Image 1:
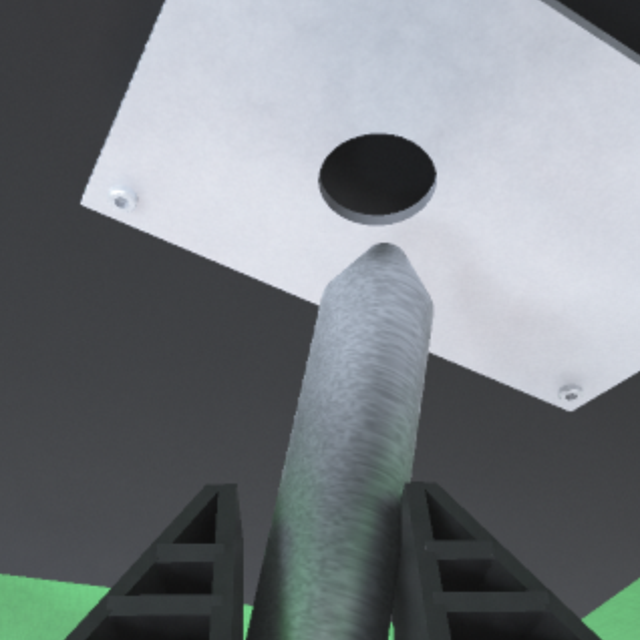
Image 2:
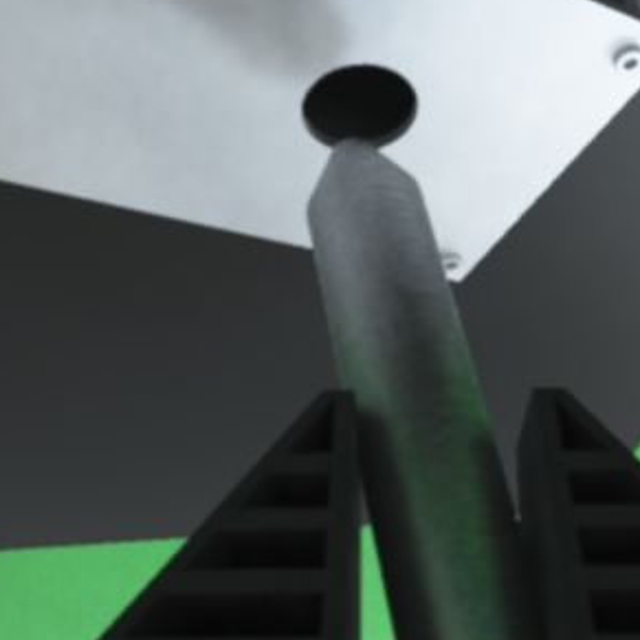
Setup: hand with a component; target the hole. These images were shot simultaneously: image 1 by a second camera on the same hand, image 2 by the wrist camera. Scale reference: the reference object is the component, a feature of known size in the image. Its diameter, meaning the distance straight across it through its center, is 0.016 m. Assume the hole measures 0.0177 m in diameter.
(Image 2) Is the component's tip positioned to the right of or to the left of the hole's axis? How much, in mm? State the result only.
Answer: 2.0 mm left
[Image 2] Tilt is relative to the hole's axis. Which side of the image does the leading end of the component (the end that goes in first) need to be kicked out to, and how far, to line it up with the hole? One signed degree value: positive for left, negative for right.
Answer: -6°
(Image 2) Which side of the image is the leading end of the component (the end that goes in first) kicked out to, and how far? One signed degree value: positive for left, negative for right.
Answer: 6°
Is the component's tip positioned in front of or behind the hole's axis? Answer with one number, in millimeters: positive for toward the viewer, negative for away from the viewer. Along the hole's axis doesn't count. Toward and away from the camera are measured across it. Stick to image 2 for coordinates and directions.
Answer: 3.6
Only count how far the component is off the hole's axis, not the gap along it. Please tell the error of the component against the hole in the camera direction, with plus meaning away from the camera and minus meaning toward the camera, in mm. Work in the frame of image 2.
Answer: -3.6 mm
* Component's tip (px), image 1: (386, 257)
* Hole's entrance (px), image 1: (377, 182)
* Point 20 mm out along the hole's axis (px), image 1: (371, 284)
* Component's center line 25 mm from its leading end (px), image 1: (360, 396)
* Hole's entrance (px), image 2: (360, 110)
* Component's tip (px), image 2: (351, 153)
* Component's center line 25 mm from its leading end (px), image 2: (387, 300)
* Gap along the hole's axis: 11.5 mm
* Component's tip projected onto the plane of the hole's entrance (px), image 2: (344, 94)
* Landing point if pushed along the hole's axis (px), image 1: (388, 200)
